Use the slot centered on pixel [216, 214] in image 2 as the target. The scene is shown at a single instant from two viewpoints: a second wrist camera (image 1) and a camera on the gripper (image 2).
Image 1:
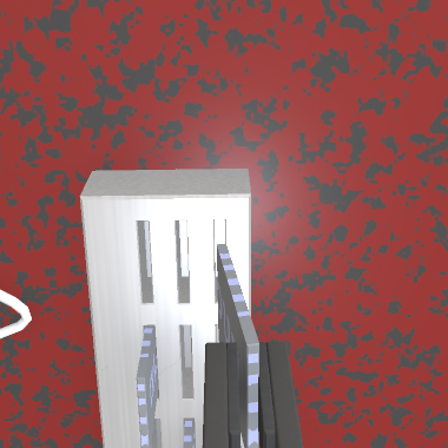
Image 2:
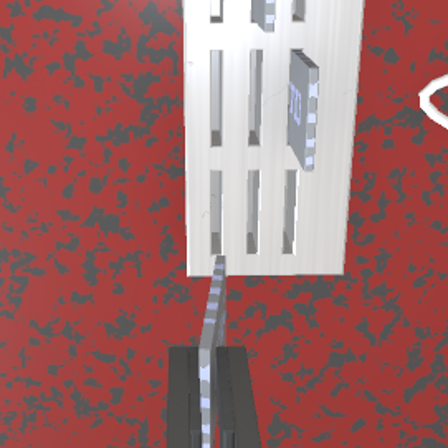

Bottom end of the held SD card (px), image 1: (222, 292)
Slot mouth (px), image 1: (220, 262)
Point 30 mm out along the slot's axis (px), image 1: (220, 338)
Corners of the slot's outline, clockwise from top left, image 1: (213, 220), (224, 220), (226, 303), (215, 303)
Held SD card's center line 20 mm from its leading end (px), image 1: (239, 355)
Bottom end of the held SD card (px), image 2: (221, 301)
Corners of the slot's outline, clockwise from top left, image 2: (211, 171), (222, 171), (221, 255), (211, 255)
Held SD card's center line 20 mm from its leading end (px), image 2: (212, 360)
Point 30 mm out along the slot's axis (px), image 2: (224, 276)
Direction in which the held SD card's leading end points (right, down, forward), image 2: [0.16, -0.29, 0.94]
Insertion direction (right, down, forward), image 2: [0.01, -0.30, 0.95]
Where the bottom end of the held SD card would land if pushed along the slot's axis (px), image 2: (214, 244)
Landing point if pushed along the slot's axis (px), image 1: (221, 232)

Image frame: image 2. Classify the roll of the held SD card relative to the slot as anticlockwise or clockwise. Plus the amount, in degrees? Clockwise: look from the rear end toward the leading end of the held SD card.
0.1° anticlockwise

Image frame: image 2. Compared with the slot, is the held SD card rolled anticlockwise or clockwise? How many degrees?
0.1° anticlockwise

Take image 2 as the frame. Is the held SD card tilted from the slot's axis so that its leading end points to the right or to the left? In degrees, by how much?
8.8° right

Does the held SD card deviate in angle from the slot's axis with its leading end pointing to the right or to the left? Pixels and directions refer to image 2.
Right

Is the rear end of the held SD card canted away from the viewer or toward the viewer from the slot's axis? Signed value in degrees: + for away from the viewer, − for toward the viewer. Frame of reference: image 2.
-1.4

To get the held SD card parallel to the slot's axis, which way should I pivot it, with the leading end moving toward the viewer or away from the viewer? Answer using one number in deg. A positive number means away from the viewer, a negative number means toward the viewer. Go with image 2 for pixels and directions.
-1.4

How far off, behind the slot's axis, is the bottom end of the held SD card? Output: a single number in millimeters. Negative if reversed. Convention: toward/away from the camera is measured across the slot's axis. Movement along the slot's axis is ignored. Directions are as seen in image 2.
8.9

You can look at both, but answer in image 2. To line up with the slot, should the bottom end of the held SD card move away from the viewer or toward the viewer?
Toward
